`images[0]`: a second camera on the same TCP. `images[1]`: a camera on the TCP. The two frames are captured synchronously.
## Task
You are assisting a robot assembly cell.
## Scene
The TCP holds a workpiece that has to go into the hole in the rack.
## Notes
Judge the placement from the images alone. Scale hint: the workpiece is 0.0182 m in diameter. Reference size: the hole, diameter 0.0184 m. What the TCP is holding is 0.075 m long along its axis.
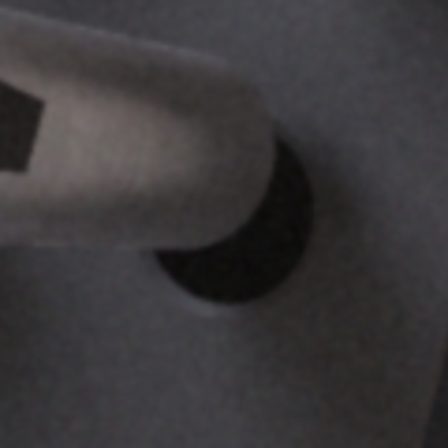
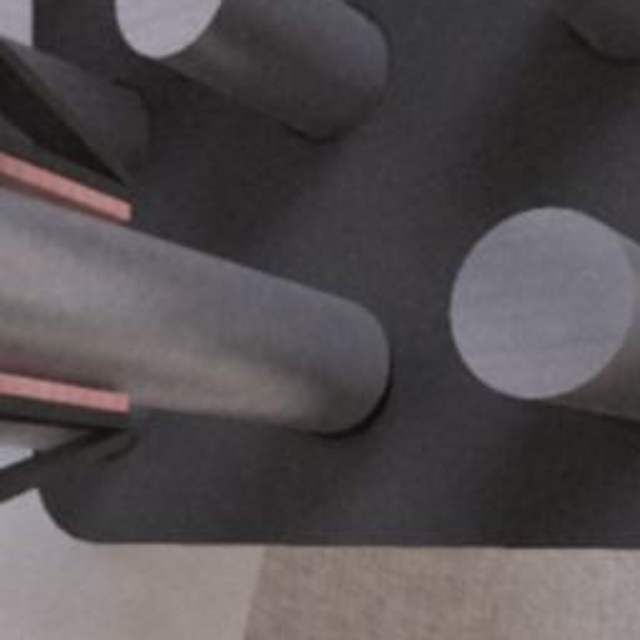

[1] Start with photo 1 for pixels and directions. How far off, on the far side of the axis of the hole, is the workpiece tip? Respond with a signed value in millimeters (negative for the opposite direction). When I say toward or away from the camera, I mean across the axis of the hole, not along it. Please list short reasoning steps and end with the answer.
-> Photo 1: tip at (185, 151), hole at (223, 212)
Photo 2: tip at (330, 365), hole at (335, 378)
Let g be the gap along the axis, d the offset away from photo 1's camera, and s the offset downward in photo 1
s ≈ -5.5 mm
In photo 1 it looks 3.9 mm out along the axis: 0.44 g + 0.9 d + 0.03 s = 3.9
In photo 2 it looks -1.6 mm across the axis (down is positive): -0.93 d + 0.37 s = -1.6
Solving: g = 10.2 mm, d = -0.5 mm
Answer: -0.5

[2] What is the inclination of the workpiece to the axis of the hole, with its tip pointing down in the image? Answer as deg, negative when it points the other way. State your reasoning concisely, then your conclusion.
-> Tip at (185, 151)
20 mm back along its center line: (68, 137)
If it were straight, that would be at (73, 138)
The difference has a component of 0.6 px up in the image
At about 12.11 px/mm, that's 0.6 / 12.11 = 0.0 mm
Its tail end leans asin(0.0 / 20) = 0° that way
Answer: 0

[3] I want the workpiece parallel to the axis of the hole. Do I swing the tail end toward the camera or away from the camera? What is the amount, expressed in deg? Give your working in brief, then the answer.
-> If it were straight, the workpiece would be seen about 28° from end-on
It's seen about 29° from end-on
Its tail end leans 29 - 28 = 1° away from the camera, so its tip points toward the camera
Answer: Toward, 1 deg

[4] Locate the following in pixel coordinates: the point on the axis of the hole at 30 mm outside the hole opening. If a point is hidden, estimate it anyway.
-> (63, 203)

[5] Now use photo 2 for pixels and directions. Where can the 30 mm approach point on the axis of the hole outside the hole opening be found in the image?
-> (211, 356)

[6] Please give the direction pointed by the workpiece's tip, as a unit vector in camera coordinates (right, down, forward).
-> [0.62, 0.05, 0.78]

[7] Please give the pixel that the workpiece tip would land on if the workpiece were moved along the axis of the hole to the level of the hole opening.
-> (368, 372)

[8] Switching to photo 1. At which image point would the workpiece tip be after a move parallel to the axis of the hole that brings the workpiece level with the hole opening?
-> (234, 157)

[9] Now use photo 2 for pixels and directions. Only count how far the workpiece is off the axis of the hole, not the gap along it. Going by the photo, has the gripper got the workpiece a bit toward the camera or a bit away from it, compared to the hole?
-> A bit toward the camera, 5.3 mm.

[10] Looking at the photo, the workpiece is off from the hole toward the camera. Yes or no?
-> Yes
